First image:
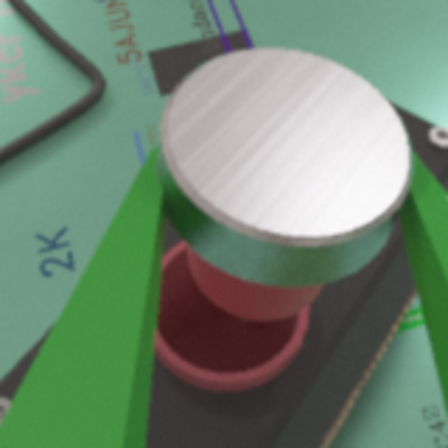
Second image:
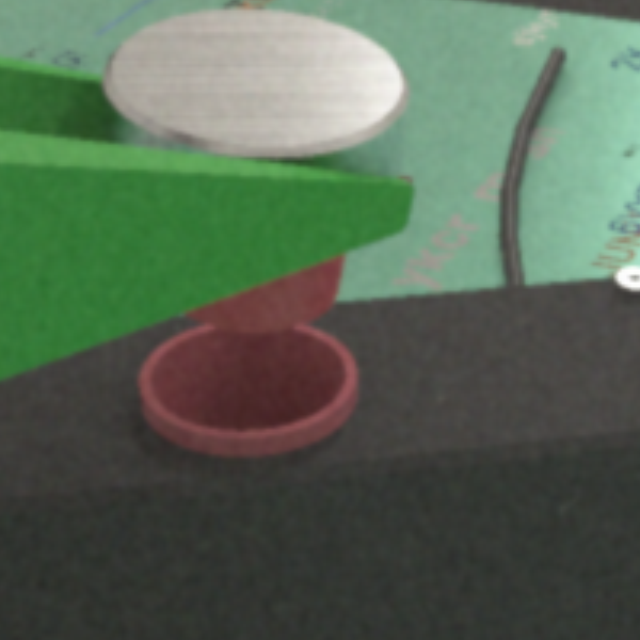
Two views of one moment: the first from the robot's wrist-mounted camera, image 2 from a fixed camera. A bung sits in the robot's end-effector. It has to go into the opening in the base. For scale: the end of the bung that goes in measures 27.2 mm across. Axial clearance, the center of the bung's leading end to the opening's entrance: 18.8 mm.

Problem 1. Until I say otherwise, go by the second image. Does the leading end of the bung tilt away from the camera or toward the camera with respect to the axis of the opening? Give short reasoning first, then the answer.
If it were straight, the bung would be seen about 59° from end-on
It's seen about 56° from end-on
Its back end leans 59 - 56 = 3° toward the camera, so its leading end points away from the camera
Final answer: Away

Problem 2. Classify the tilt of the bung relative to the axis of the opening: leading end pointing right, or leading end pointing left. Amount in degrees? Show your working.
Leading end at x=251, y=281
30 mm back along its center line: x=258, y=84
If it were straight, that would be at x=241, y=77
The difference has a component of 16.3 px right
At about 8.0 px/mm, that's 16.3 / 8.0 = 2.0 mm
Its back end leans asin(2.0 / 30) = 4° that way, so its leading end points left
Final answer: 4° left

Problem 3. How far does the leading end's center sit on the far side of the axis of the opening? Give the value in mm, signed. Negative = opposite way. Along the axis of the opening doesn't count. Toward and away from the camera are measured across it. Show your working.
The second image: leading end at x=251, y=281, opening at x=249, y=375
The first image: leading end at x=257, y=255, opening at x=226, y=300
Let g be the gap along the axis, d the offset away from the second image's camera, and s the offset to the right in the second image
s ≈ 1.0 mm
In the second image it looks 12.7 mm out along the axis: 0.83 g + 0.55 d = 12.7
In the first image it looks 4.8 mm across the axis (right is positive): -0.79 d + 0.61 s = 4.8
Solving: g = 18.8 mm, d = -5.3 mm
Final answer: -5.3

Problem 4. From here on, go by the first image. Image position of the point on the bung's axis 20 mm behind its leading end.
x=276, y=181

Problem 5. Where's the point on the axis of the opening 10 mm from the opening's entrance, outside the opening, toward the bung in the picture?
x=228, y=270

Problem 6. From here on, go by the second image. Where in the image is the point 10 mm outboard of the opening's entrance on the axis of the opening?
x=245, y=315

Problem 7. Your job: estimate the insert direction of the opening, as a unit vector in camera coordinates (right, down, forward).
[-0.04, 0.84, 0.54]

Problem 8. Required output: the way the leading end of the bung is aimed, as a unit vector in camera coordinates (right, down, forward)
[-0.12, 0.81, 0.58]

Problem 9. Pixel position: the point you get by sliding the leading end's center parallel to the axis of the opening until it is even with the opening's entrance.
x=256, y=395

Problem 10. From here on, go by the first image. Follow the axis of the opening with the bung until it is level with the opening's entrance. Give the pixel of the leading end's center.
x=252, y=314
